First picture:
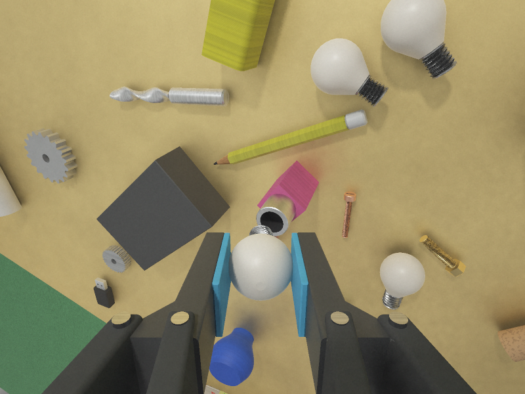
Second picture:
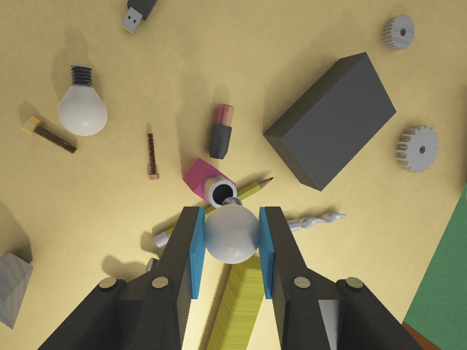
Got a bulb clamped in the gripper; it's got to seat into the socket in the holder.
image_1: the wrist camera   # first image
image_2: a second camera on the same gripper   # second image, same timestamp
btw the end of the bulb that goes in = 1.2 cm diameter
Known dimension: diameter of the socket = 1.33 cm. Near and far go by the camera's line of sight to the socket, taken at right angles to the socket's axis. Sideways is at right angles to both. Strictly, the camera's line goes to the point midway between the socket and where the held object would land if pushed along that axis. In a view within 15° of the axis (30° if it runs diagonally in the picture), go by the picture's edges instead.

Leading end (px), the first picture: [261, 235]
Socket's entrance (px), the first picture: [271, 222]
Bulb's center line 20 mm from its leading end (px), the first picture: [260, 256]
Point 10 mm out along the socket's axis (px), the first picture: [265, 232]
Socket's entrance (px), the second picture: [223, 194]
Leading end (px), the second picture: [232, 206]
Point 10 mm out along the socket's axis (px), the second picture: [228, 199]
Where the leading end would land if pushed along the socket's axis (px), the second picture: [223, 198]
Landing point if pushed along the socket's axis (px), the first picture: [271, 218]
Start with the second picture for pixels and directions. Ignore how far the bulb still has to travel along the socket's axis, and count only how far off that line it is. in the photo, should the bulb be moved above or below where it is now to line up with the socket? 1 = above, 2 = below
1
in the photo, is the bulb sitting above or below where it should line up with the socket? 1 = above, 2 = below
2
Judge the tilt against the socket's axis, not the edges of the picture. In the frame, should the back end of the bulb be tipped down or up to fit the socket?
up
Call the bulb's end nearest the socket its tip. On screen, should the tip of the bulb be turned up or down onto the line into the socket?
down
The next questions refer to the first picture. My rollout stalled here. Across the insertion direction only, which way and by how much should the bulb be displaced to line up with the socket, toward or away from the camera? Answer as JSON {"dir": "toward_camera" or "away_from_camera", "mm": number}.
{"dir": "away_from_camera", "mm": 2}
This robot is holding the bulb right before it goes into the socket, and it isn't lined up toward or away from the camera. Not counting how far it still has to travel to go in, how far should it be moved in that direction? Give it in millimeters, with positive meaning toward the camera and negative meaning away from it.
-2 mm
